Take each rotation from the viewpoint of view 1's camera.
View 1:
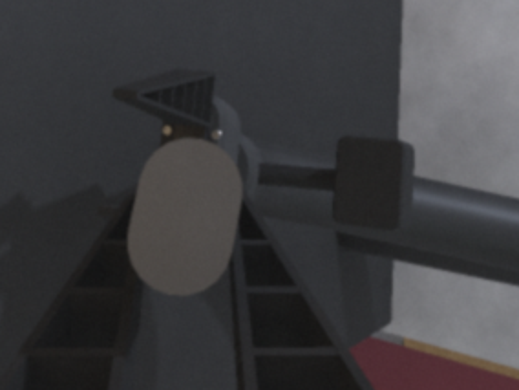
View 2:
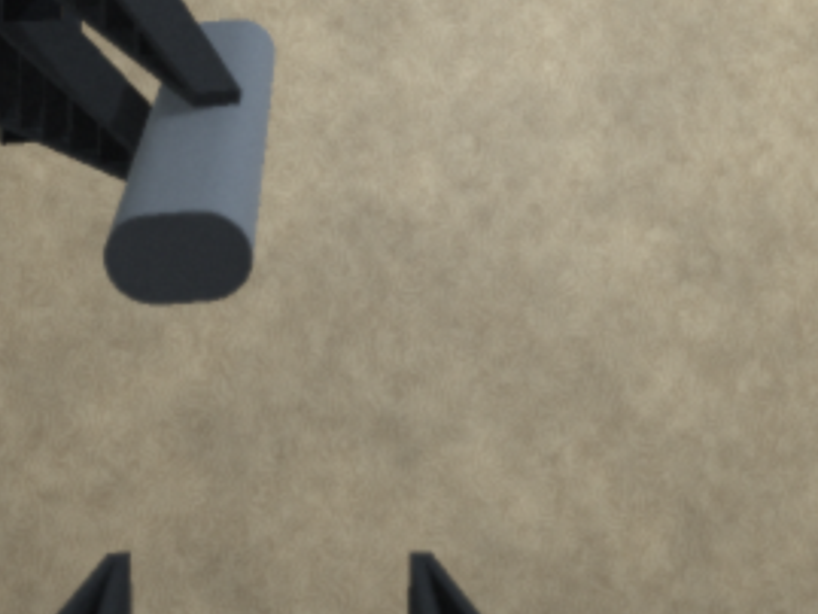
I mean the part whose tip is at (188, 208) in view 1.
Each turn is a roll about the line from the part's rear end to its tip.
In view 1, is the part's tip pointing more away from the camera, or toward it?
Away

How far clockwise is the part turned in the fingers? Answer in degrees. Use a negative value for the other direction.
12
